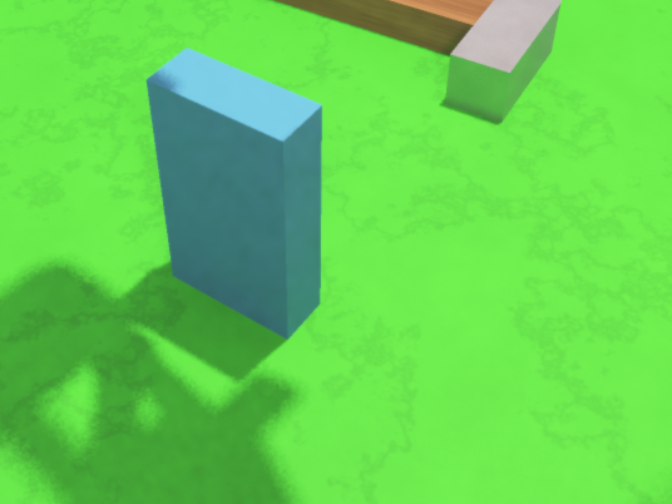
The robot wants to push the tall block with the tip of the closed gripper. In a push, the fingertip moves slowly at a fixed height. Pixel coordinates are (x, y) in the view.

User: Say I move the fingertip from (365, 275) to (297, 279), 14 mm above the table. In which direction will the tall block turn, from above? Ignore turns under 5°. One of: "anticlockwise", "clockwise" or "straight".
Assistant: clockwise

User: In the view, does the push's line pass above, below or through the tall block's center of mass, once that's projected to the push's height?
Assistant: Below it

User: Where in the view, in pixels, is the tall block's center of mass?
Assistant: (239, 199)
